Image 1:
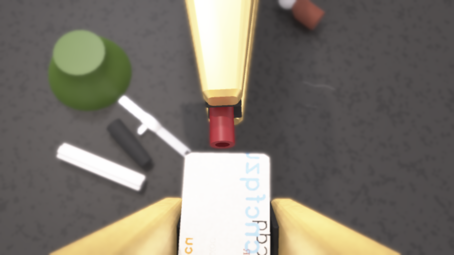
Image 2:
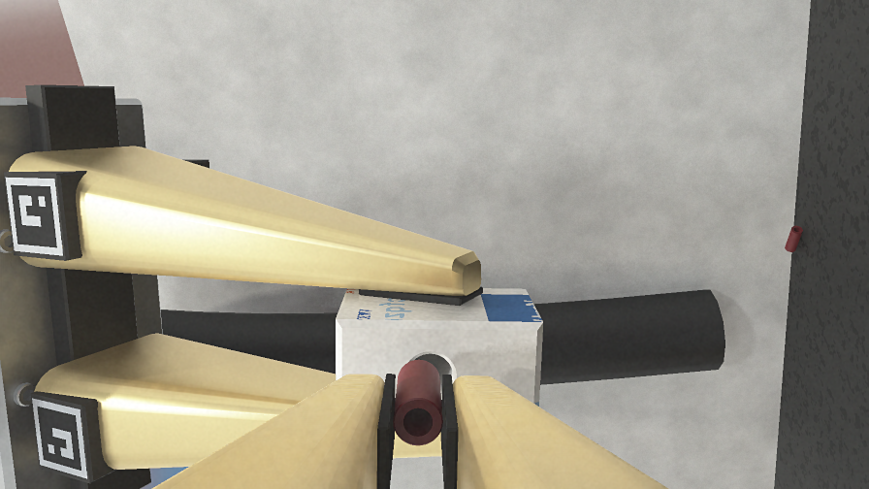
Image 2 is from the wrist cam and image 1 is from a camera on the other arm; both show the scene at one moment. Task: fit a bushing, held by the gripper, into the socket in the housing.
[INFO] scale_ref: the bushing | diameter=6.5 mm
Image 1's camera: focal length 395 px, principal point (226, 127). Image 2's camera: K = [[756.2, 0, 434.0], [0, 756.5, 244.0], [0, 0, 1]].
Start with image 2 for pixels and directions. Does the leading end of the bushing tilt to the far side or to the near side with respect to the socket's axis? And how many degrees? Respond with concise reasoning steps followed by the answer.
If it were straight, the bushing would be seen about 21° from end-on
It's seen about 18° from end-on
Its tail end leans 21 - 18 = 3° to the near side, so its leading end points to the far side
=> far side, 3°
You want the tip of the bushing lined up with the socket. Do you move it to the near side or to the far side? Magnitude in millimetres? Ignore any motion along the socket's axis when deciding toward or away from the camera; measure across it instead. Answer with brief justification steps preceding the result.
Image 2: leading end at (418, 380), socket at (430, 376)
Image 1: leading end at (222, 144), socket at (228, 169)
Let g be the gap along the axis, d the offset away from image 2's camera, and s the offset to the right in image 2
s ≈ -1.8 mm
In image 2 it looks 0.5 mm out along the axis: 0.36 g + 0.93 d + 0.02 s = 0.5
In image 1 it looks 6.5 mm out along the axis: 0.97 g - 0.26 s = 6.5
Solving: g = 6.2 mm, d = -1.8 mm
=> far side, 1.8 mm
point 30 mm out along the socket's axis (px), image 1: (232, 68)
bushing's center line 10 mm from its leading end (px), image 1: (221, 109)
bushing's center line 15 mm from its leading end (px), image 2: (418, 415)
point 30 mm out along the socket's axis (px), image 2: (432, 467)
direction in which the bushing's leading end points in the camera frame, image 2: [-0.02, -0.13, 0.99]
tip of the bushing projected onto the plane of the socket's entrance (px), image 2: (418, 365)
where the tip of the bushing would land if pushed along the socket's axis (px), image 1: (221, 167)
